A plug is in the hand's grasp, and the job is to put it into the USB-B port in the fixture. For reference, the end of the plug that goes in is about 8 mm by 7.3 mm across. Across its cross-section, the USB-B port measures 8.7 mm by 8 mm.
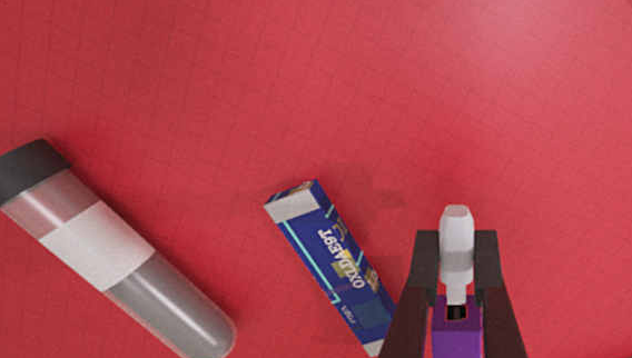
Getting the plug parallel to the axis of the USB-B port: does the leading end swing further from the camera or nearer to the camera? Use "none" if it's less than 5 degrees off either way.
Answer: none

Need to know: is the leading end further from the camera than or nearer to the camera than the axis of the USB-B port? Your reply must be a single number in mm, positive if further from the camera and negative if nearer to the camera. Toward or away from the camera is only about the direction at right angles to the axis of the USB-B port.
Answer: -0.3

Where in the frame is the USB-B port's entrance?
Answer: (456, 311)

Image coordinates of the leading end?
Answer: (456, 298)

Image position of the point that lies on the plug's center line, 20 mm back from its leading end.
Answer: (456, 258)

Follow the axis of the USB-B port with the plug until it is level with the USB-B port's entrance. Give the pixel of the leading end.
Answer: (456, 312)
